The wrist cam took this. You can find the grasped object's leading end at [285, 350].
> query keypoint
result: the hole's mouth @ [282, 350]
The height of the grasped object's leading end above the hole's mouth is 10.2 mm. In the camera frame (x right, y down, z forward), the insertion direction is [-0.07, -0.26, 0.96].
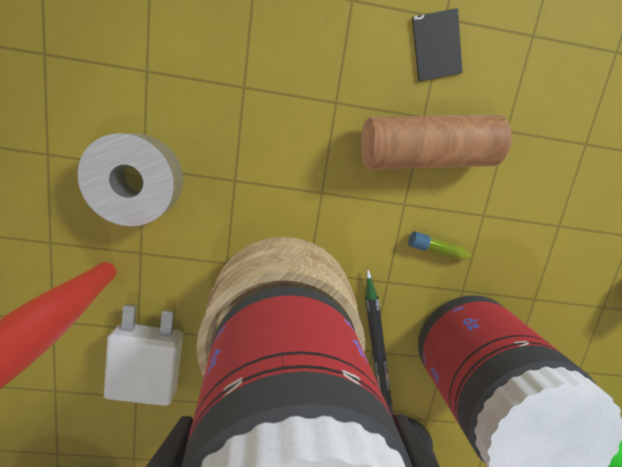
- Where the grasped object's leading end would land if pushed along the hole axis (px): [285, 338]

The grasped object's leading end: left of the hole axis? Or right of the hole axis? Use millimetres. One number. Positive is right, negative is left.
+1.4

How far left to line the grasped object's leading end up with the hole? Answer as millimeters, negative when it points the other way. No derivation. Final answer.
+1.4
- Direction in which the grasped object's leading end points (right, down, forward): [-0.12, -0.28, 0.95]

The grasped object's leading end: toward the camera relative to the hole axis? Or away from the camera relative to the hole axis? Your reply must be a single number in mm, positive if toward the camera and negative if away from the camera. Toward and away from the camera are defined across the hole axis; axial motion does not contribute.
+6.9
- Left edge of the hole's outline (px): [209, 351]

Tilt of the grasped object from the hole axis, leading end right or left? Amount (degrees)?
3° left

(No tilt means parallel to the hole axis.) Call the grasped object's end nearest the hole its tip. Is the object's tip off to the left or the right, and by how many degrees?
The left, 3°
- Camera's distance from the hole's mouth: 19.1 cm
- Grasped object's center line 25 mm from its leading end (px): [288, 386]
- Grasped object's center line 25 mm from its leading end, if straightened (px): [285, 386]
